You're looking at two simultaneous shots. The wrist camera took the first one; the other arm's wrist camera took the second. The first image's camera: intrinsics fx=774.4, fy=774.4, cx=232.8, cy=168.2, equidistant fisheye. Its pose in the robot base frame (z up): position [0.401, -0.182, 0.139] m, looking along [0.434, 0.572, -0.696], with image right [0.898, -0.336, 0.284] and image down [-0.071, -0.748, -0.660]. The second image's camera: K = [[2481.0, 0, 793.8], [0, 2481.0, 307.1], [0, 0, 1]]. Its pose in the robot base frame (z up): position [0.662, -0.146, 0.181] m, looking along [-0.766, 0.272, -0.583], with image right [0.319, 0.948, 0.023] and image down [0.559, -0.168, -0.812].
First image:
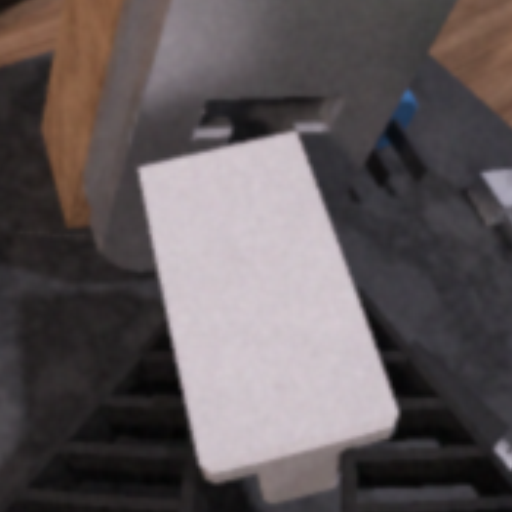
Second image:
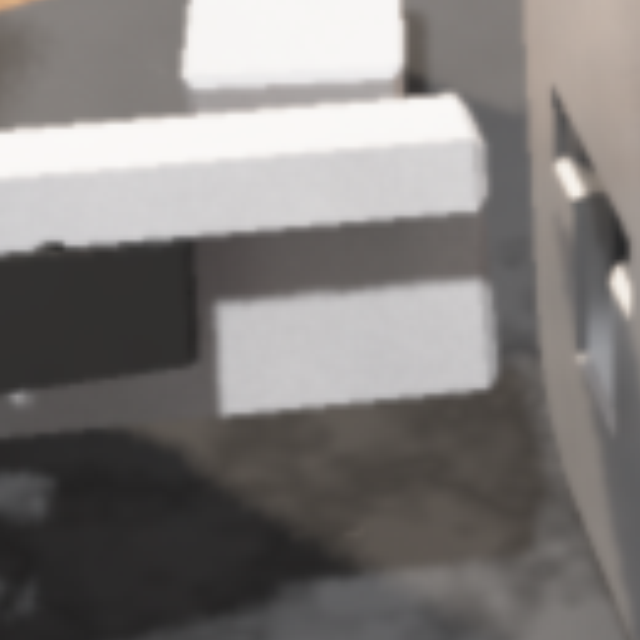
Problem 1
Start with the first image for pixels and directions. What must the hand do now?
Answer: Swing the held part's back end 6° right and 4° to the far side, pivoting on its tip. Twist it 22° clockwise, as seen from its back end. Move the held part 8 mm right and 5 mm to the far side. Then push it straight in.
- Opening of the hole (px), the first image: (255, 152)
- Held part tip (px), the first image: (224, 192)
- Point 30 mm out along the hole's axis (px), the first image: (318, 284)
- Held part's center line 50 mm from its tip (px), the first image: (298, 459)
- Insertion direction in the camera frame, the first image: [-0.34, -0.75, 0.57]
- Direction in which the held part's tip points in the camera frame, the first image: [-0.22, -0.75, 0.62]
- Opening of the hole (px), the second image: (592, 281)
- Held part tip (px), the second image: (485, 244)
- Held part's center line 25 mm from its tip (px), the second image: (230, 267)
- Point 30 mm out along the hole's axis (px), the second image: (285, 333)
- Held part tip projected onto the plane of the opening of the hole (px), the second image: (567, 231)
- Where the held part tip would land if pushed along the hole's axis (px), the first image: (208, 156)
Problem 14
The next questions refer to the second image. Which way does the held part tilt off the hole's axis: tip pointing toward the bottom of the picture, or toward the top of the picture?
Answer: Down
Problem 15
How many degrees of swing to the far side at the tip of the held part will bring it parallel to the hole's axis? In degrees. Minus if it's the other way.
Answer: 6
